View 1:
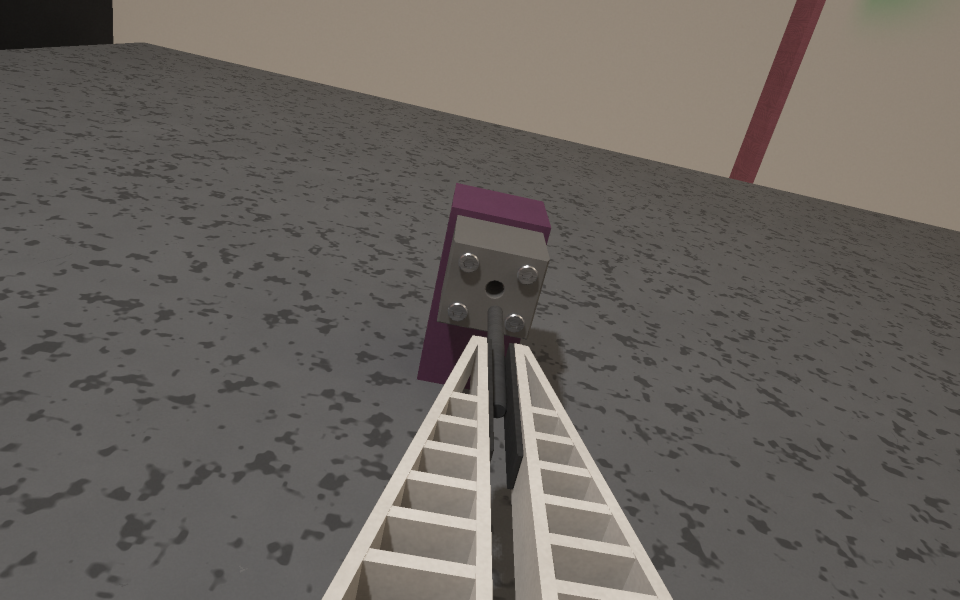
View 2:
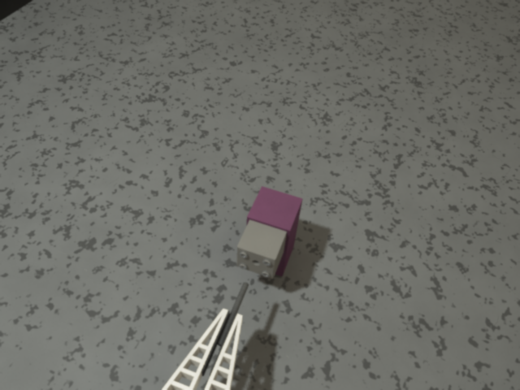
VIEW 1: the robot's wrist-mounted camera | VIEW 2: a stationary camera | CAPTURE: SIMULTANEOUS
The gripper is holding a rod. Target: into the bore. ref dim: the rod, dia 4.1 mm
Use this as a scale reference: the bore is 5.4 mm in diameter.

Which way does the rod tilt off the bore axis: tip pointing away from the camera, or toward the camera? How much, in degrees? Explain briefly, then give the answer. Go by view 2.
If it were straight, the rod would be seen about 63° from end-on
It's seen about 65° from end-on
Its rear end leans 65 - 63 = 2° away from the camera, so its tip points toward the camera
=> Toward, 2°
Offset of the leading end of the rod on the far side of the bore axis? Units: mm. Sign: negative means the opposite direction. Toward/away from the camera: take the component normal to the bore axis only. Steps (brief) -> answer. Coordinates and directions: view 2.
View 2: tip at (246, 283), bore at (256, 262)
View 1: tip at (495, 311), bore at (494, 289)
Let g be the gap along the axis, d the offset away from view 2's camera, and s the offset to the right in view 2
s ≈ -0.7 mm
In view 2 it looks 15.4 mm out along the axis: 0.87 g + 0.49 d = 15.4
In view 1 it looks 5.9 mm out along the axis: 0.39 g + 0.84 d + 0.38 s = 5.9
Solving: g = 18.4 mm, d = -1.2 mm
=> -1.2
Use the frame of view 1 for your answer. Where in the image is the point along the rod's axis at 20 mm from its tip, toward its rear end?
(495, 349)
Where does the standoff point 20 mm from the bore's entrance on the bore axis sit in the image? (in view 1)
(495, 319)
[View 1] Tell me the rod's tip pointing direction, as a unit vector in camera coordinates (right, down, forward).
[0.01, -0.43, 0.90]
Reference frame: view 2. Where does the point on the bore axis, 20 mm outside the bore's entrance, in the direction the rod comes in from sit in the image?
(245, 286)
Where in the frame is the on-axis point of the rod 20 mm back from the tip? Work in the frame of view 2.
(235, 309)
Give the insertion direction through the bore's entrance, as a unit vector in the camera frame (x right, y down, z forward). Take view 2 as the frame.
[0.34, -0.71, 0.61]
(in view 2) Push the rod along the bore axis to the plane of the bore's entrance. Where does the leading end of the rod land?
(255, 261)
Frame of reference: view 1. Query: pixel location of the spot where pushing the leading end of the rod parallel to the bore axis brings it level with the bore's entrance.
(494, 285)
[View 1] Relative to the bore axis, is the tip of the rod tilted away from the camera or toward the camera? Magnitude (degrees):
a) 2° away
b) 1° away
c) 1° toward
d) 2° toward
d
